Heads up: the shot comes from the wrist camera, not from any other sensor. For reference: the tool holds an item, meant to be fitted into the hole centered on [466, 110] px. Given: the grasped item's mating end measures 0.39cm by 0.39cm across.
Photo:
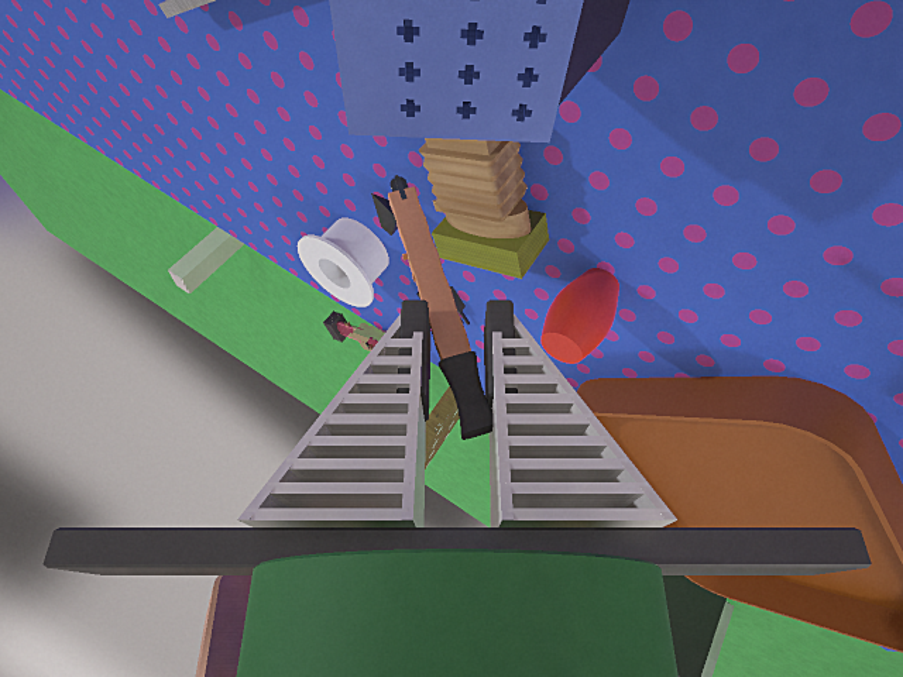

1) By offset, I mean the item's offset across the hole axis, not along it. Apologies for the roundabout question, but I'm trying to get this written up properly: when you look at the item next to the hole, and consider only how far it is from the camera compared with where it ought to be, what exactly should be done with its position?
Move it closer to the camera
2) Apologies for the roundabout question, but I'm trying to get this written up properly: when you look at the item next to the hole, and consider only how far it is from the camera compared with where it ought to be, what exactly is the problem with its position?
It's too far from the camera
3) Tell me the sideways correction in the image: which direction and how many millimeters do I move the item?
Right, 15 mm
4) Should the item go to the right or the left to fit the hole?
It should go to the right.
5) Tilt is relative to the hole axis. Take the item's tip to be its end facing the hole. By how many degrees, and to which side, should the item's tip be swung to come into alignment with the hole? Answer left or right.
17 degrees, right
